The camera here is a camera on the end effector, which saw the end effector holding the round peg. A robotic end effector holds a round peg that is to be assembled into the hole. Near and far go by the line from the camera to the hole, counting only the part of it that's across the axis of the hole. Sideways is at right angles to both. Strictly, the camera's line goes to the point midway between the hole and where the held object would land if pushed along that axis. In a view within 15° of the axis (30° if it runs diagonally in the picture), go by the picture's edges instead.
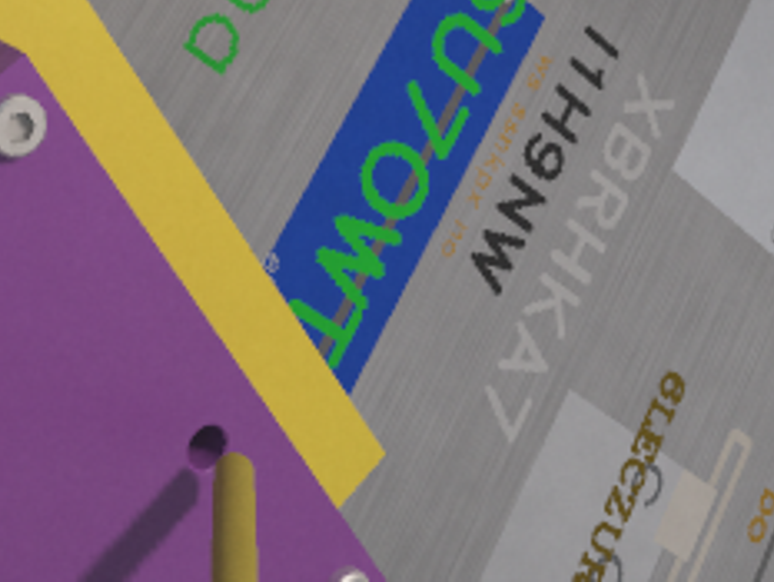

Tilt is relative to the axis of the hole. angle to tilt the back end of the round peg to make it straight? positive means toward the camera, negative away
-21°
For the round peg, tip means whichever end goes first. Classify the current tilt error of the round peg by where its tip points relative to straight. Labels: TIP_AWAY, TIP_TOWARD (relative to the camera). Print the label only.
TIP_AWAY
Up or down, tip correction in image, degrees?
Down 22°
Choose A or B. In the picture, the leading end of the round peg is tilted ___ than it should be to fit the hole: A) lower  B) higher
B
